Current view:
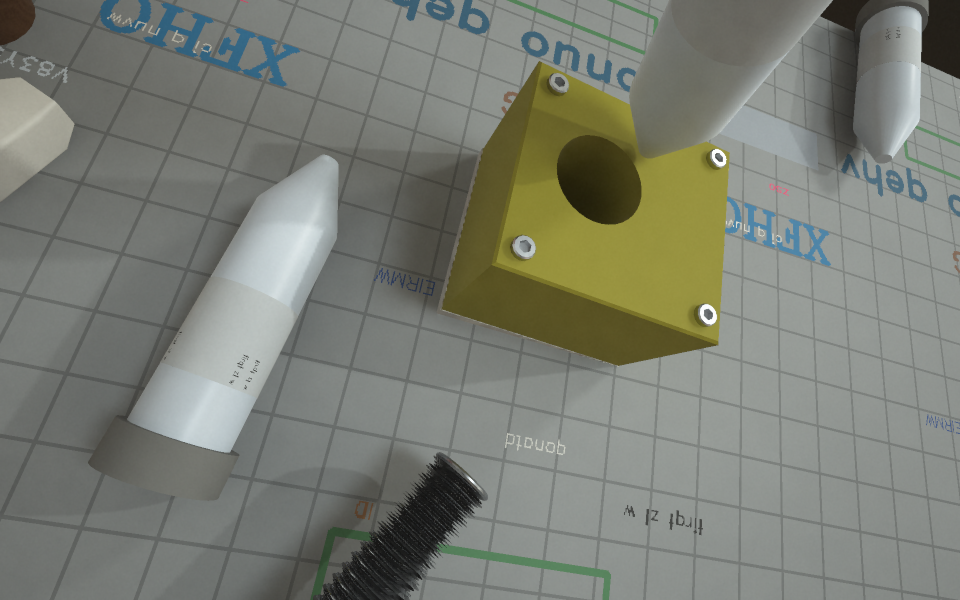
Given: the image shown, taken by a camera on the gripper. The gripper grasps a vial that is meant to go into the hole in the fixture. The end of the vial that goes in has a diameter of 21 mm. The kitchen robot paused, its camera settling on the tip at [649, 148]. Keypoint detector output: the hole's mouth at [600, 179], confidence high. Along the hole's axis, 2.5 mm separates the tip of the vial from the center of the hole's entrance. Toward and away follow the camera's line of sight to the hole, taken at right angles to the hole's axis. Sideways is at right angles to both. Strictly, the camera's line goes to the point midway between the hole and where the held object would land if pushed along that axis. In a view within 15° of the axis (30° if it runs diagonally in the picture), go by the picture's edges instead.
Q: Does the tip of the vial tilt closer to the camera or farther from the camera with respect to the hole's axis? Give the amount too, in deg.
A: Farther, 16°

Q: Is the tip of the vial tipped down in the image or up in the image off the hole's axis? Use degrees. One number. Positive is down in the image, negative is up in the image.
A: +12

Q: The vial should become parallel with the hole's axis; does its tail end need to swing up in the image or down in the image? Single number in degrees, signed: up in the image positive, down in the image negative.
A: -12

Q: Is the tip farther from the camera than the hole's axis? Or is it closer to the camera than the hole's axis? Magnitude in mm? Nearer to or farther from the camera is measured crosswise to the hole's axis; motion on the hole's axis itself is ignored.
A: Farther, 16 mm

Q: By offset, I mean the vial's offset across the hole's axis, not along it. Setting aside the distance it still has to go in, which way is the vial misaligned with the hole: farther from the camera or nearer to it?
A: Farther

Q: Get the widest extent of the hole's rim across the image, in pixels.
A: 98 px

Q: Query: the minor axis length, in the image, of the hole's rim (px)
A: 75 px

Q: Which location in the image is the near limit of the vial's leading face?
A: [642, 155]

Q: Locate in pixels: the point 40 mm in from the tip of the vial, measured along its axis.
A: [732, 17]

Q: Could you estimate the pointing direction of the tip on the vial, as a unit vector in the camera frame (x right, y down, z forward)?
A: [0.00, 0.23, 0.97]

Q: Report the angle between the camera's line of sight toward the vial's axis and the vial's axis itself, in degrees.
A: 35°

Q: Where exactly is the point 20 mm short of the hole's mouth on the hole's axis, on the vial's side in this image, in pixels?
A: [656, 131]

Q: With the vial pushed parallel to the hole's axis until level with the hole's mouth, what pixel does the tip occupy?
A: [642, 154]
